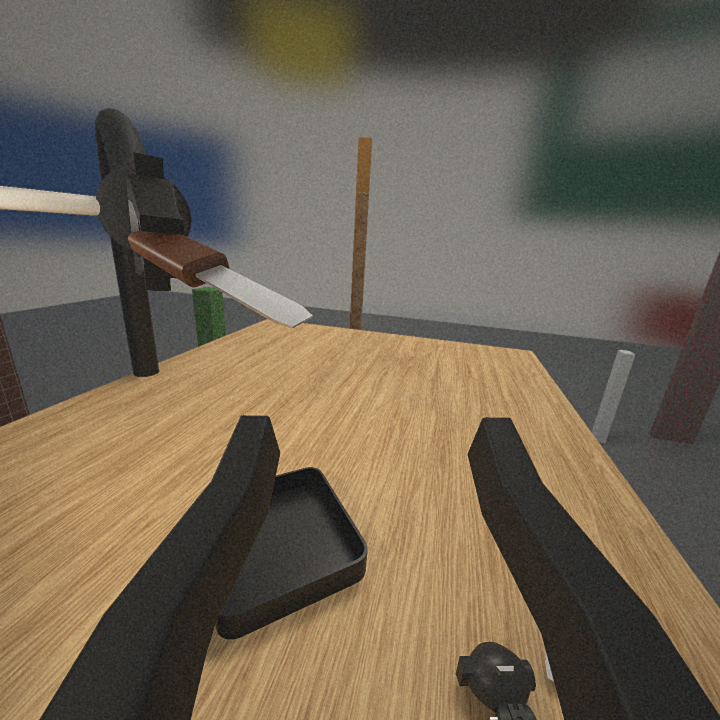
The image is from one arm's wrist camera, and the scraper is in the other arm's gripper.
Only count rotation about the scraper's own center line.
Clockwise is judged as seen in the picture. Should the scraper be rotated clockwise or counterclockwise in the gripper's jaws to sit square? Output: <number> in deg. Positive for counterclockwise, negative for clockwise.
-18
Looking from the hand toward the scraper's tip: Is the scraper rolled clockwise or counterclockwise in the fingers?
Clockwise
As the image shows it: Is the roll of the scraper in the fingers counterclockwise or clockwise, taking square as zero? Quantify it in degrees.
18 degrees counterclockwise
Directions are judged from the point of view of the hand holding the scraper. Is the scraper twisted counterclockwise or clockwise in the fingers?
Clockwise
